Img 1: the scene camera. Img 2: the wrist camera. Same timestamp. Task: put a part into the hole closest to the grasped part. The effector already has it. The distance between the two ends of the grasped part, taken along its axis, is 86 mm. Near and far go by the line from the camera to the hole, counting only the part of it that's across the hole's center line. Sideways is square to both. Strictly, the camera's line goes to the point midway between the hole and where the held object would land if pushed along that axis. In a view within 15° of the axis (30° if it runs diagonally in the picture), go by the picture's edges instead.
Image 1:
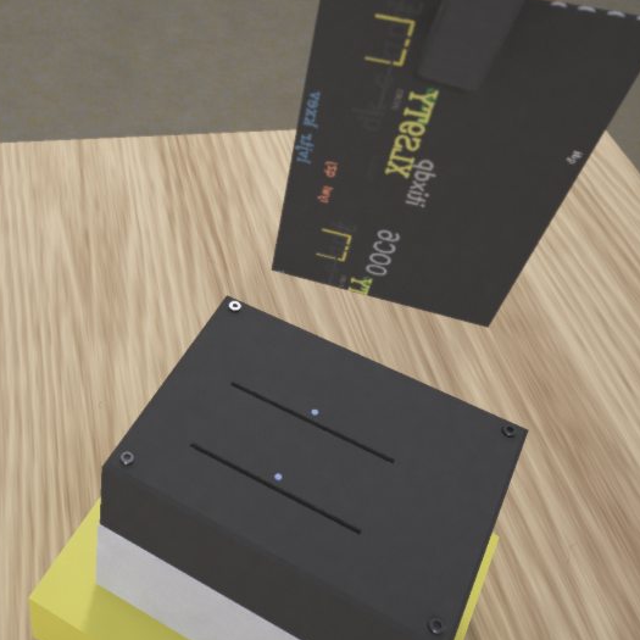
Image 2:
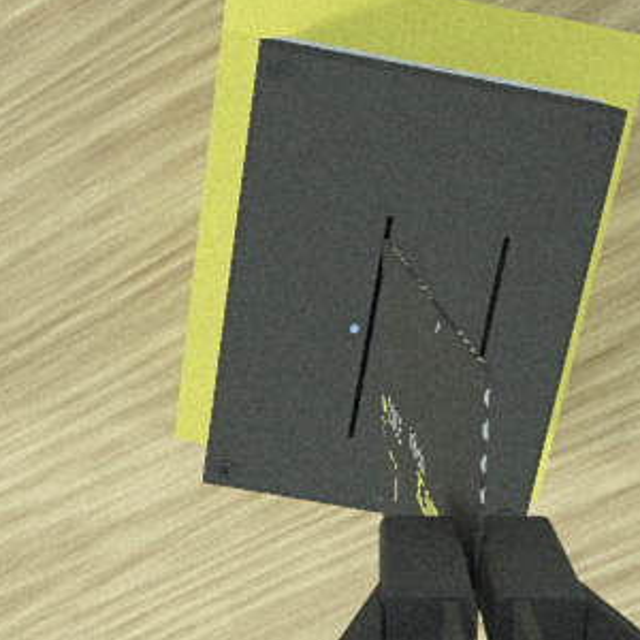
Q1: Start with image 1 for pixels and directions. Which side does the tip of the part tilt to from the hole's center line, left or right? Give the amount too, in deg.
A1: 1 degree right
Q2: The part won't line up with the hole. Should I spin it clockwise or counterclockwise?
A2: Spin it 10° clockwise.
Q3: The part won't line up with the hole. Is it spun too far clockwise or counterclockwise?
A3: It's spun 10° too far counterclockwise.
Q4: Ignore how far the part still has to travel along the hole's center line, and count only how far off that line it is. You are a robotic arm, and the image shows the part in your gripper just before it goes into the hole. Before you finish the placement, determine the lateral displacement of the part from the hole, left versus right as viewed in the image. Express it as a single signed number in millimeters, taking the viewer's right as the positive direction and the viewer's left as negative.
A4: +4.4 mm
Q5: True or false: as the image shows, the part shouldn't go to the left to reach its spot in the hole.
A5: False
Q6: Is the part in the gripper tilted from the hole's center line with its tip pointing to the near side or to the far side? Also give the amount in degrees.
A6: 8 degrees to the far side
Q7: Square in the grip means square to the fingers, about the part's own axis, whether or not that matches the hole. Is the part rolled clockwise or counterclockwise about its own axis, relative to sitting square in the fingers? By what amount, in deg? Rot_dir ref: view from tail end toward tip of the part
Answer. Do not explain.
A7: 0 degrees
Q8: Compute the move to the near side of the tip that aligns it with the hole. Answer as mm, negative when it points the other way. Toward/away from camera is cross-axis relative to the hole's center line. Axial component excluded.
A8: -3.1
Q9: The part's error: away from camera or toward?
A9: Toward the camera.
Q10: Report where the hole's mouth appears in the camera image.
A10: (310, 421)
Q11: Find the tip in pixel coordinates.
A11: (376, 297)
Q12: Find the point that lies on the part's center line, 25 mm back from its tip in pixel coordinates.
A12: (400, 232)
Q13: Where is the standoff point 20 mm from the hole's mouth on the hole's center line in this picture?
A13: (324, 382)
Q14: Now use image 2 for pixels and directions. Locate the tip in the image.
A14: (383, 381)
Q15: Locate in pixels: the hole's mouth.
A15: (369, 331)
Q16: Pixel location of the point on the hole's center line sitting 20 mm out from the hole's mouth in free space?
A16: (368, 350)
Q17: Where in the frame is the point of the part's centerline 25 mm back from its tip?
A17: (404, 422)
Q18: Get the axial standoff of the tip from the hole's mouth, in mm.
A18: 62.1
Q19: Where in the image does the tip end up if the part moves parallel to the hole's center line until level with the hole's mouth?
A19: (383, 313)
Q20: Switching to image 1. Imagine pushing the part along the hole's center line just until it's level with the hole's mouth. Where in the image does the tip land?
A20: (321, 433)
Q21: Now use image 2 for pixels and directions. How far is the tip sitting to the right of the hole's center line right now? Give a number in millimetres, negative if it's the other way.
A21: 3.4
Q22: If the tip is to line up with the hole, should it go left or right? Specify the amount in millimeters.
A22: 3.4 mm left
